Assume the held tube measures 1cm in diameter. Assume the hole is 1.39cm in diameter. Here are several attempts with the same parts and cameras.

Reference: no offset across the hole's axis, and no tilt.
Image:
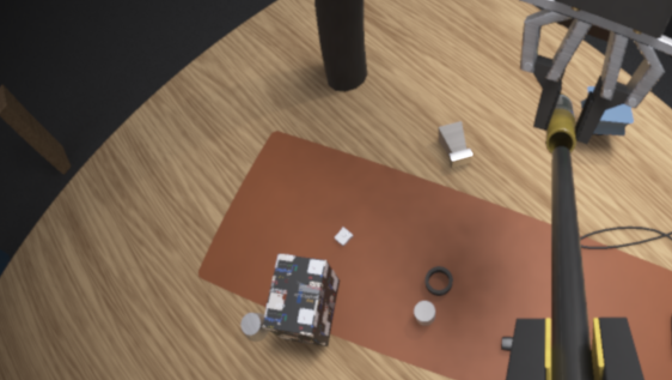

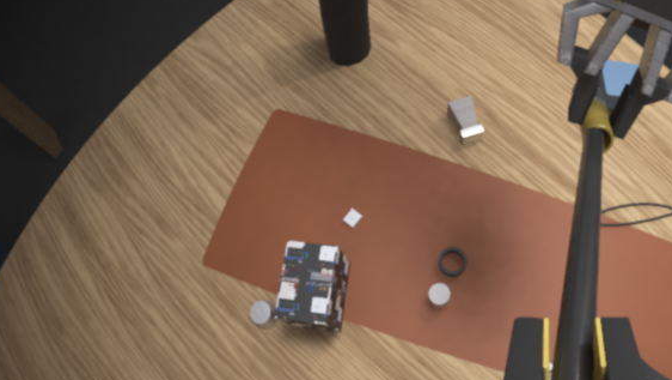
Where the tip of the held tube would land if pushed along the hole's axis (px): [591, 128]

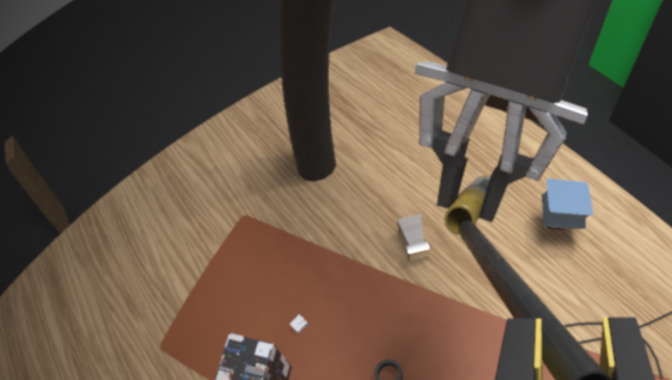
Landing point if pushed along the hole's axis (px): [468, 228]

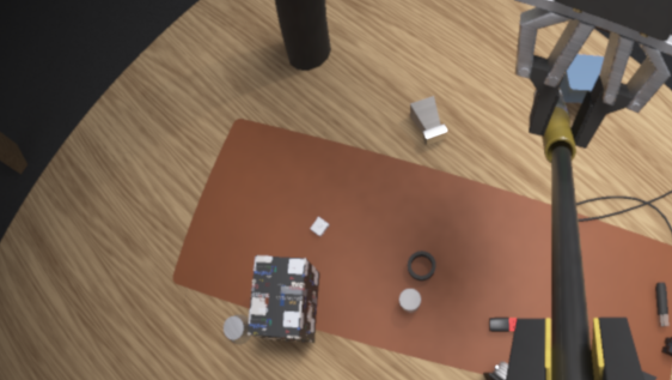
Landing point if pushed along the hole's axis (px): [560, 151]

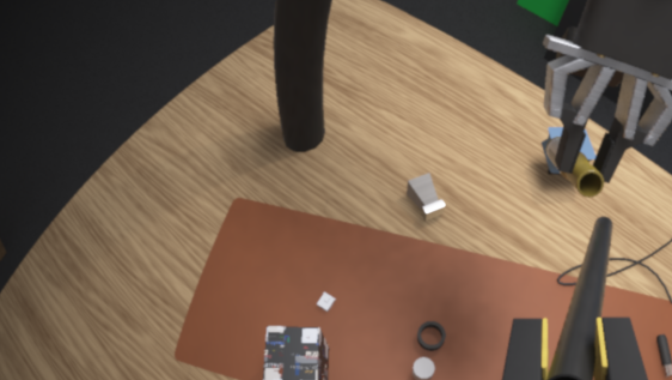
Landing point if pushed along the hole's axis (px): [588, 205]

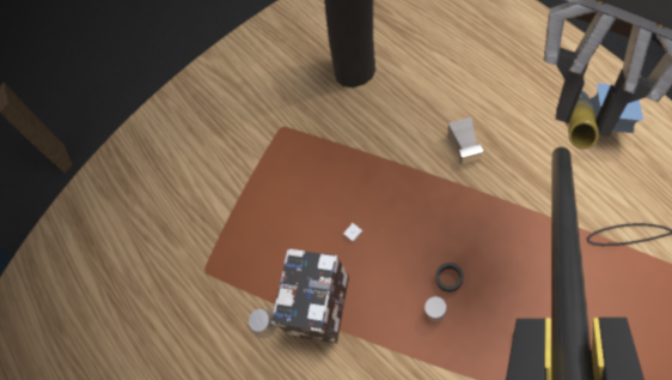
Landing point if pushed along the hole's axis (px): [560, 142]

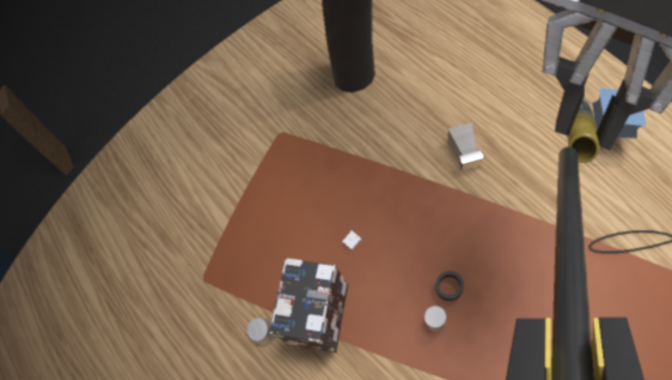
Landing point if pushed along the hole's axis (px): [567, 148]

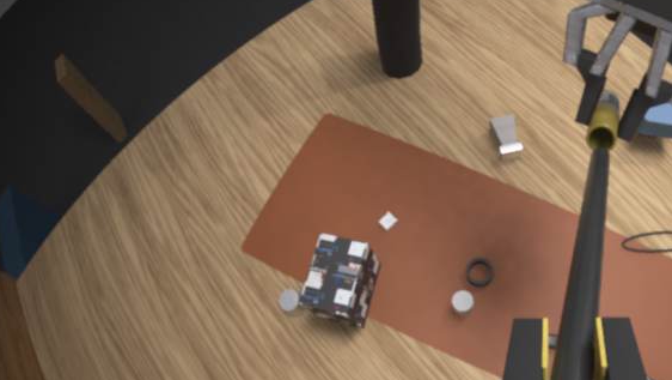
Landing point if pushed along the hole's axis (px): [601, 146]
